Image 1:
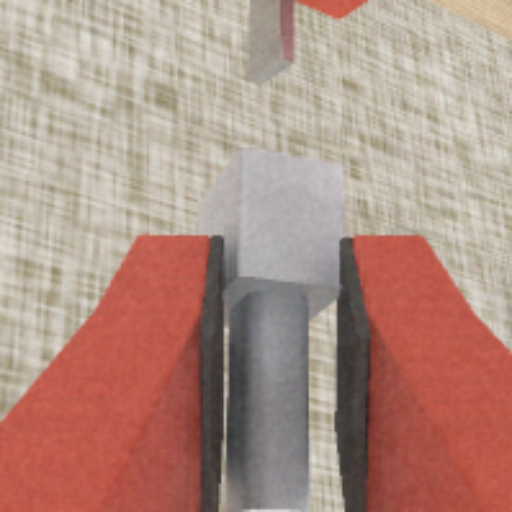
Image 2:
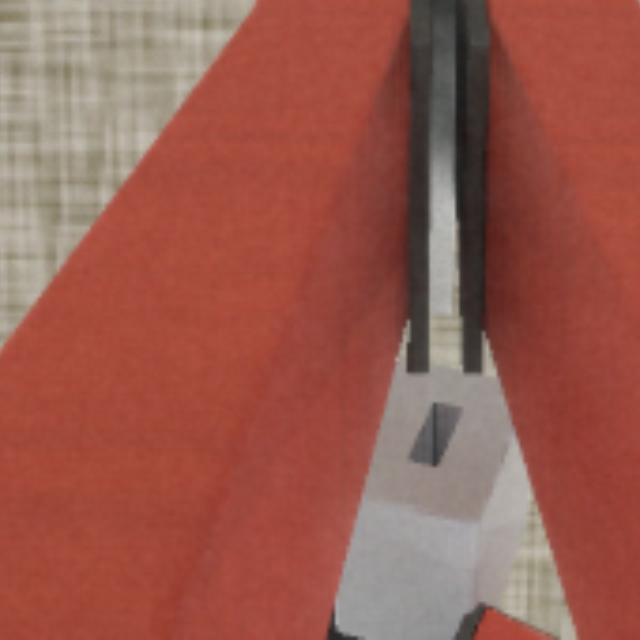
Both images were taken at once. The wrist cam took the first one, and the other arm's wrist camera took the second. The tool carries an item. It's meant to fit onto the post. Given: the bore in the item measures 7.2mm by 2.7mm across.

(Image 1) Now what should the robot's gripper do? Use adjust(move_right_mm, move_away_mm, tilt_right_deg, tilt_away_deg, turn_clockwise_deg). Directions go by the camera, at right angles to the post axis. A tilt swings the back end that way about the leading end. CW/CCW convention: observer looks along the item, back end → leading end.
adjust(0.1, 0.0, 0, 0, 18)

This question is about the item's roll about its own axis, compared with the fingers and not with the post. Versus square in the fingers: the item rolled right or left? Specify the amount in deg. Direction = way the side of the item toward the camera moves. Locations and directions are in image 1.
right, 19°

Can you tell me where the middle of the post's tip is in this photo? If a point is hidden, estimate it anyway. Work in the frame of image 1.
(270, 71)

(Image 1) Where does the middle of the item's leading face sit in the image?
(268, 183)

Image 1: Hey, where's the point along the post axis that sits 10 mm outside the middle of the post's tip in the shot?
(269, 148)

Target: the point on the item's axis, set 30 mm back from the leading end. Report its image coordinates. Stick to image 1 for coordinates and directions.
(267, 453)

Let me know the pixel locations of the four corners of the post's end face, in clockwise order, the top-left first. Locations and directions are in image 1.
(246, 79), (280, 57), (295, 63), (260, 84)

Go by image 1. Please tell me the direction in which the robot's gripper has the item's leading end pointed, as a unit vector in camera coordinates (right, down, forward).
[0.01, -0.89, 0.46]

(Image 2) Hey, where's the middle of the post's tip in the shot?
(438, 286)

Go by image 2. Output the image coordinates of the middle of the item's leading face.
(435, 433)

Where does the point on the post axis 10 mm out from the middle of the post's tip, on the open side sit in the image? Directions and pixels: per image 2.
(437, 390)

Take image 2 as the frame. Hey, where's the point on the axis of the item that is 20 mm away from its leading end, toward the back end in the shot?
(434, 623)

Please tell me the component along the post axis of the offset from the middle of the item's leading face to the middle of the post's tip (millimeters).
14.4 mm

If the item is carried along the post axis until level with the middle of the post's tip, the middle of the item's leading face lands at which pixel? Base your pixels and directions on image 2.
(438, 286)

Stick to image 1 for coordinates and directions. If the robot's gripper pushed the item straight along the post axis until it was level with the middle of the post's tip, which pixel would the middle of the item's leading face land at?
(269, 71)
